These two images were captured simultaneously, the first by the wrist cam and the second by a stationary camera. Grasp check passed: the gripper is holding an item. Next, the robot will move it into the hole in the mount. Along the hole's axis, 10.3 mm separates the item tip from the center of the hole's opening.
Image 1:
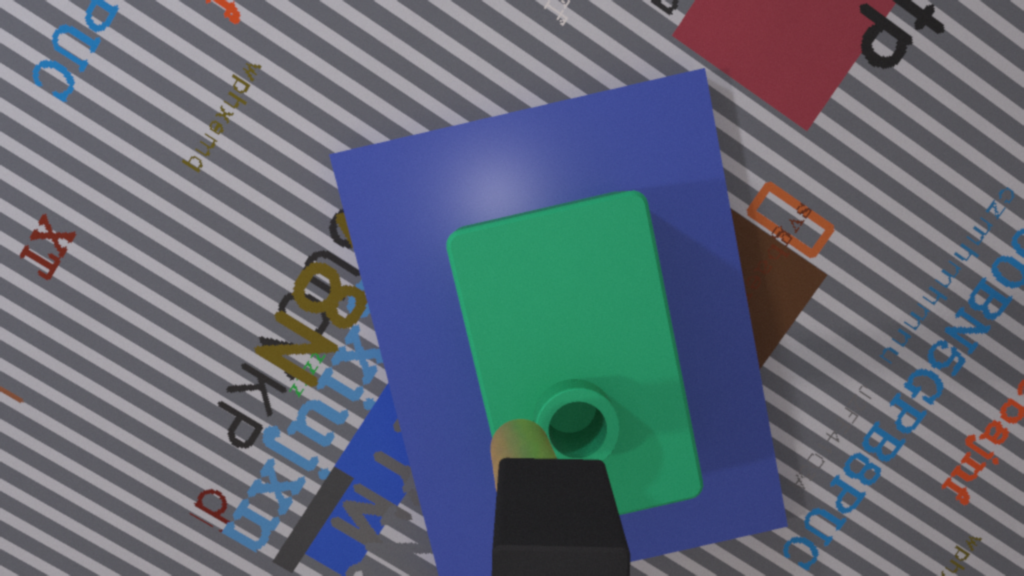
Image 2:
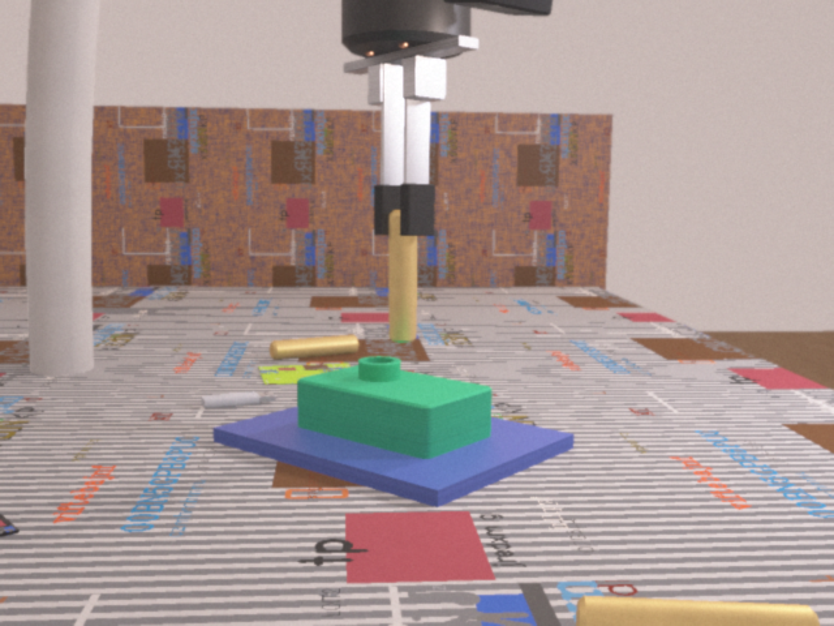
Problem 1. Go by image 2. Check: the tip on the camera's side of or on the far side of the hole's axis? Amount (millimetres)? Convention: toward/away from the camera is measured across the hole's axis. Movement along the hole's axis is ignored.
11 mm to the far side
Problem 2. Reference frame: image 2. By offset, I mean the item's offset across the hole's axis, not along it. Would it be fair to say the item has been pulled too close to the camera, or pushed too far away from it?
pushed
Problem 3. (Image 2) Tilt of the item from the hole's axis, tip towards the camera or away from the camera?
away
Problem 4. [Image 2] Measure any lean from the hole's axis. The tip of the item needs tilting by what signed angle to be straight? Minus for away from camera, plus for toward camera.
+5°
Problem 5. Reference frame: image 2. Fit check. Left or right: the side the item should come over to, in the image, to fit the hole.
Left
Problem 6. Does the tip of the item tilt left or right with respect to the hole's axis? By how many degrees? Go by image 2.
0 degrees
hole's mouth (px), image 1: [577, 430]
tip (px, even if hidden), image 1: [519, 445]
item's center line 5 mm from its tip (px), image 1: [520, 451]
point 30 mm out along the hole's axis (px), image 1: [591, 469]
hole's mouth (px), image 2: [379, 360]
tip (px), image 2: [402, 340]
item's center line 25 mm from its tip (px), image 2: [402, 300]
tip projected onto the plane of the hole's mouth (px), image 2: [402, 356]
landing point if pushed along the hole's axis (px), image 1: [518, 433]
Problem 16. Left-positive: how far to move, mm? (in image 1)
-18 mm
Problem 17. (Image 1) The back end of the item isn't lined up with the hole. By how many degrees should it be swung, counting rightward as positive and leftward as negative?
-4°
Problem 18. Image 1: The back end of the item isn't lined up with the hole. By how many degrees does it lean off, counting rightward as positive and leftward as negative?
+4°
